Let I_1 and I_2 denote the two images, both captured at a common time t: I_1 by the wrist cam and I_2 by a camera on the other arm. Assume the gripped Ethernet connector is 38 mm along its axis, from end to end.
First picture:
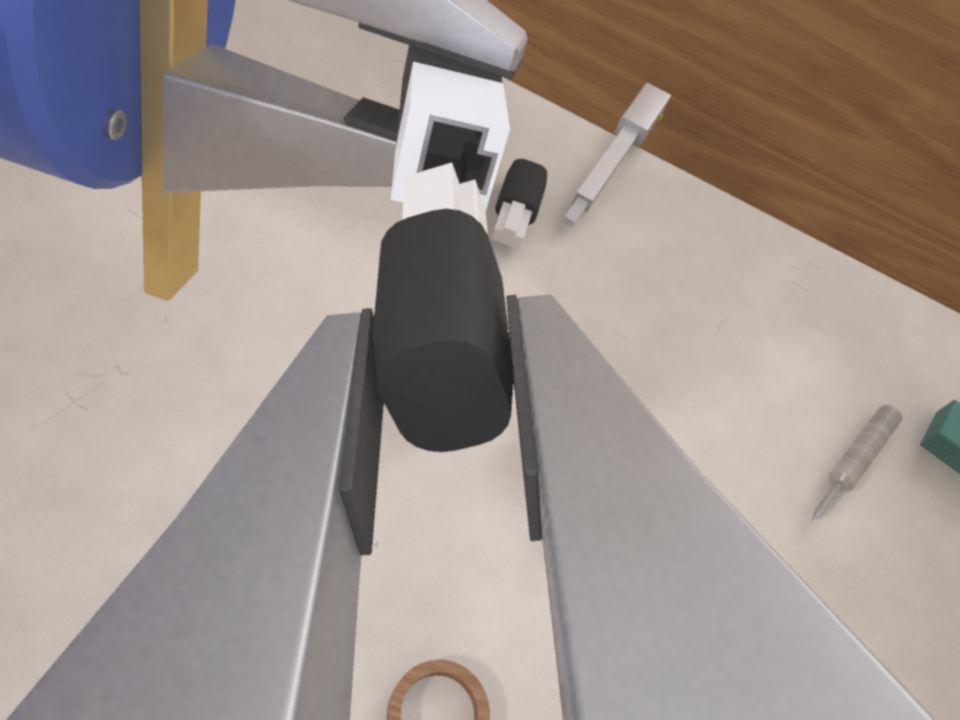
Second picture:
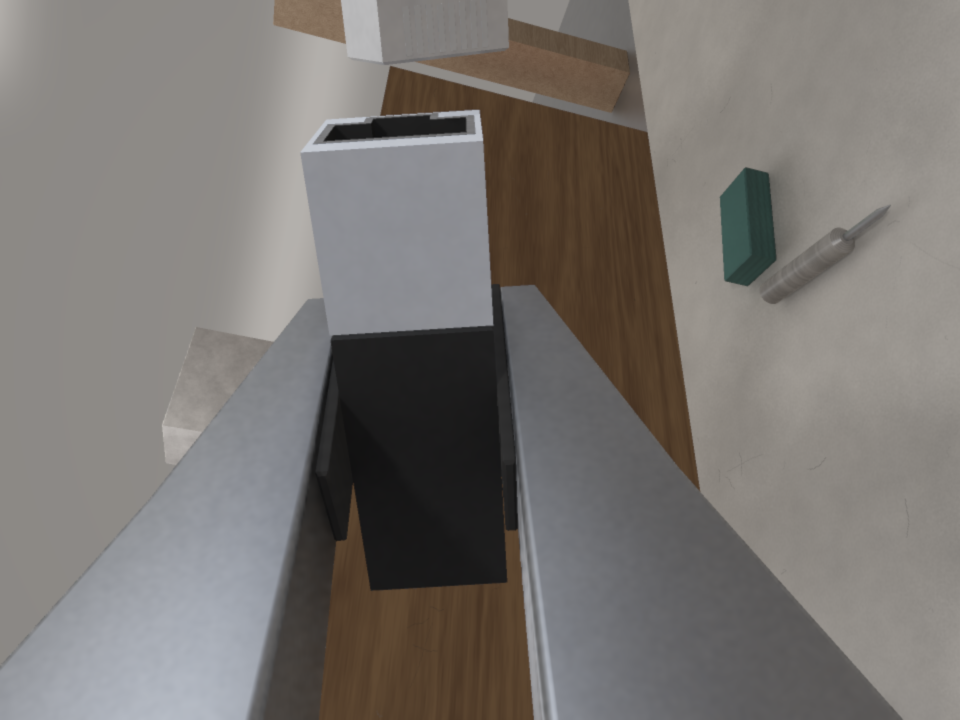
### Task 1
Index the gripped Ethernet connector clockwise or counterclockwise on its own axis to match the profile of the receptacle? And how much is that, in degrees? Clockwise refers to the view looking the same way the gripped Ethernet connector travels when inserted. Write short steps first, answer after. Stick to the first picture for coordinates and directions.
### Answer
Across its leading end, its midline runs from [411, 214] to [472, 196]
Matched to the receptacle, that would run from [410, 199] to [472, 211]
So it's rolled about 31° counterclockwise
Answer: clockwise, 31°
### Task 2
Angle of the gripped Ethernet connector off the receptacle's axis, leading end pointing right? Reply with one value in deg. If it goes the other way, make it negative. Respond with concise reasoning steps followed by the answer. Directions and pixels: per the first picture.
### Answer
Leading end at [441, 205]
30 mm back along its center line: [444, 346]
If it were straight, that would be at [442, 344]
The difference has a component of 1.9 px right
At about 9.18 px/mm, that's 1.9 / 9.18 = 0.2 mm
Its back end leans asin(0.2 / 30) = 0° that way
Answer: 0
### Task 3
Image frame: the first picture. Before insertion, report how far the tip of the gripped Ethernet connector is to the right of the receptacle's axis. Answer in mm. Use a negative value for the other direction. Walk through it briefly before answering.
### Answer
Leading end at [441, 205], receptacle at [448, 165]
Gap along the axis ≈ 5.8 mm
Pushed straight in, it lands at [441, 184]
Its miss has a component of 7.0 px left
Scale that way ≈ 7.05 px/mm
Offset = 7.0 / 7.05 = 1.0 mm
Answer: -1.0
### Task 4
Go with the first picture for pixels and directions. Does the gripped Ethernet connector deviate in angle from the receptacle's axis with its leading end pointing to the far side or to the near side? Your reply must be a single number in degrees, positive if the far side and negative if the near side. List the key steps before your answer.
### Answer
Leading end at [441, 205]
30 mm back along its center line: [444, 346]
If it were straight, that would be at [442, 344]
The difference has a component of 2.0 px to the far side
At about 7.06 px/mm, that's 2.0 / 7.06 = 0.3 mm
Its back end leans asin(0.3 / 30) = 1° that way, so its leading end points to the near side
Answer: -1
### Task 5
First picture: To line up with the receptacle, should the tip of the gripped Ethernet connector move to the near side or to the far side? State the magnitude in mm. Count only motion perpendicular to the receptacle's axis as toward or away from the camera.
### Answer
near side, 3.1 mm
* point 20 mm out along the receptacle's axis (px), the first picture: [450, 241]
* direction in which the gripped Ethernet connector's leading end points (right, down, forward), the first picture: [-0.04, -0.66, 0.75]
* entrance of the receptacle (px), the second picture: [397, 129]
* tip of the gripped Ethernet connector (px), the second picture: [428, 55]
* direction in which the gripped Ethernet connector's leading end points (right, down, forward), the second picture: [0.05, 0.89, 0.45]
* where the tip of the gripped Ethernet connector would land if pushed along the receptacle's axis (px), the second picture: [434, 127]
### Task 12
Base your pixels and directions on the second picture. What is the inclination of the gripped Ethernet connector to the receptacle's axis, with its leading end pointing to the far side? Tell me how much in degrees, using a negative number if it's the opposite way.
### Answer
0
